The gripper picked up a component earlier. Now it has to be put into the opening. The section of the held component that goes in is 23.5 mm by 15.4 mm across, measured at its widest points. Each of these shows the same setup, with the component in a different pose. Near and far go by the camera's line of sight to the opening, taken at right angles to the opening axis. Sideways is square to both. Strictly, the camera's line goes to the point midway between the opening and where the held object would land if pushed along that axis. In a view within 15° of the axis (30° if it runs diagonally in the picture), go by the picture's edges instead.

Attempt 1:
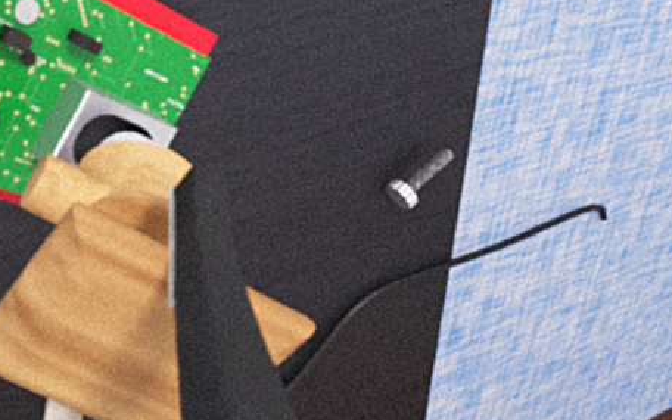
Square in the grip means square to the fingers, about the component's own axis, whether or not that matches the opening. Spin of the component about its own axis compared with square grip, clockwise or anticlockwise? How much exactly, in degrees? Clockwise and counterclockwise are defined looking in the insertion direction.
0.7 degrees clockwise

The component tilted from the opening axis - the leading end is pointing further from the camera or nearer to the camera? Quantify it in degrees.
16.2 degrees further

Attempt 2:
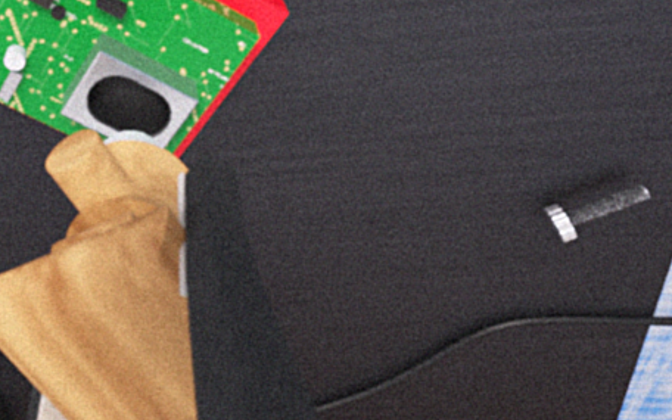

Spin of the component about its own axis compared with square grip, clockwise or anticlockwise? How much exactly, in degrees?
28.8 degrees clockwise

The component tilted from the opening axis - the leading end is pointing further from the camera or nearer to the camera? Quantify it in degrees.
0.2 degrees nearer

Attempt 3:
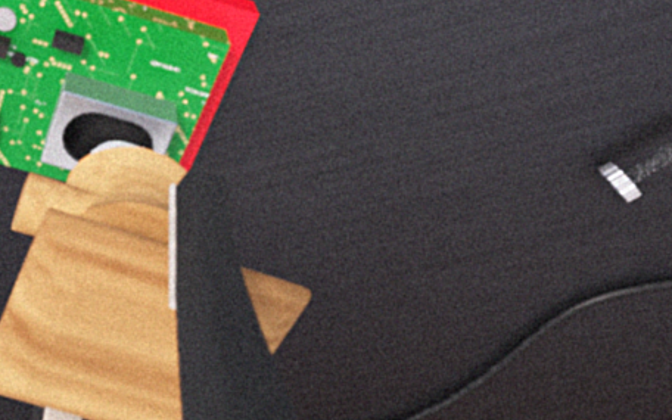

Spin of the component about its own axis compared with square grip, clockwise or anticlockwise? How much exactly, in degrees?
9.2 degrees anticlockwise

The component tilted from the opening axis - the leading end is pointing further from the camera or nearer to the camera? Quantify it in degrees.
0.2 degrees further

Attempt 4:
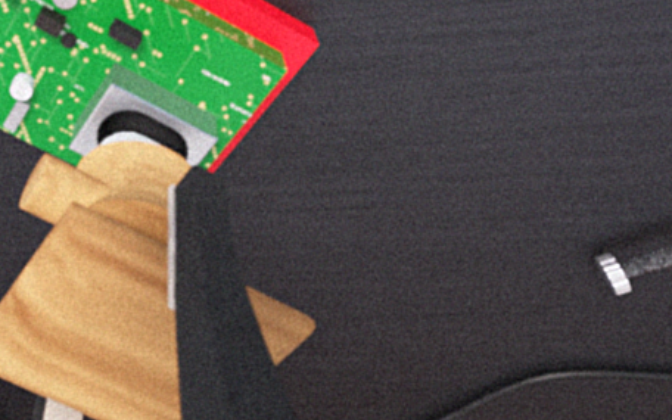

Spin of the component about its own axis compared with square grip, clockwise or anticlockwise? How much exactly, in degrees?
0.0 degrees

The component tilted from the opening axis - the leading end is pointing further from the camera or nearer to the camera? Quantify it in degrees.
0.0 degrees

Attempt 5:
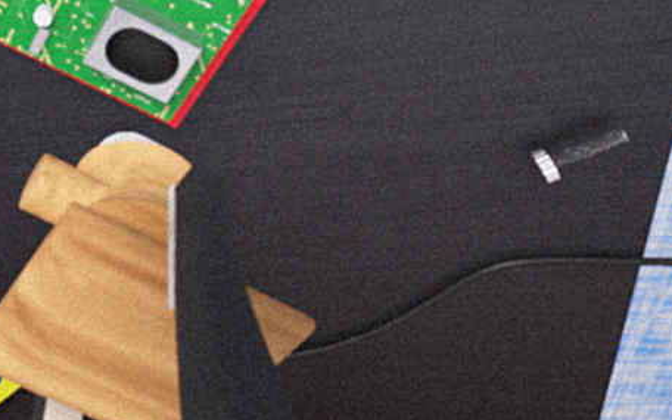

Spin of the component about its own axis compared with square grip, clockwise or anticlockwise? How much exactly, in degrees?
0.0 degrees

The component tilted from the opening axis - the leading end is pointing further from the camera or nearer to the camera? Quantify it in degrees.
0.0 degrees

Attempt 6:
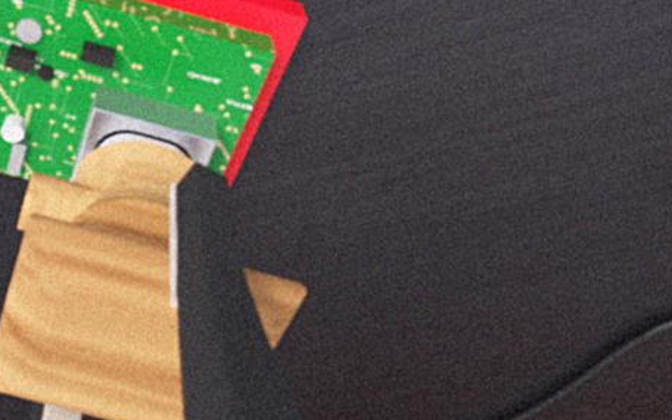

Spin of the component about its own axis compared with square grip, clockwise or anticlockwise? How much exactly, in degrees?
14.3 degrees anticlockwise

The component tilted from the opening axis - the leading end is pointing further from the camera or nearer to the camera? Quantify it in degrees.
0.1 degrees nearer

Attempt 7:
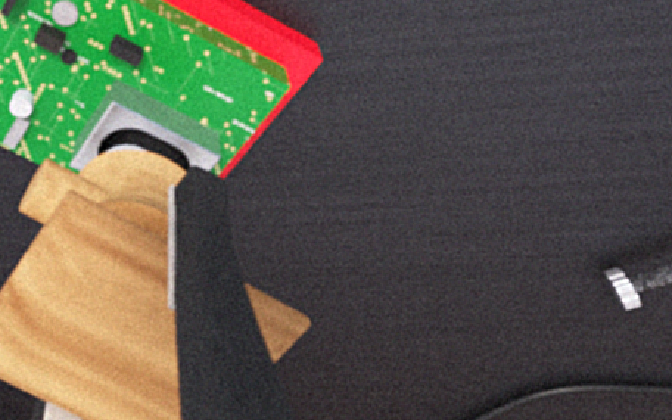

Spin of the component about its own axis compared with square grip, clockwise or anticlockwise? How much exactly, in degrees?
0.1 degrees anticlockwise

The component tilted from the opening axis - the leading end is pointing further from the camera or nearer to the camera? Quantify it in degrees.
4.9 degrees further

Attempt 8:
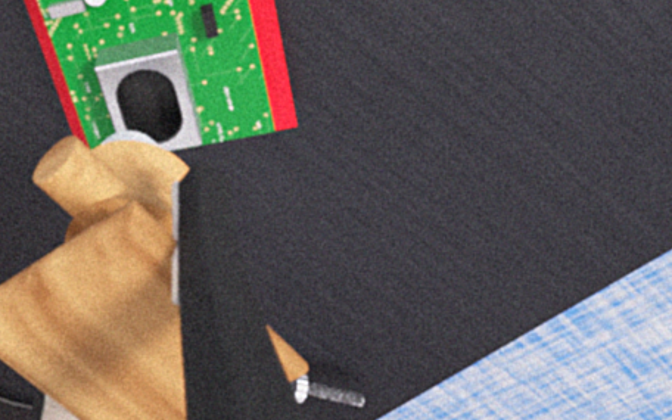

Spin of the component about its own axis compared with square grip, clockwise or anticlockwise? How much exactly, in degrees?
18.5 degrees clockwise

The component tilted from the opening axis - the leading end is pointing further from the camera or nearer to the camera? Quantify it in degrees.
0.0 degrees
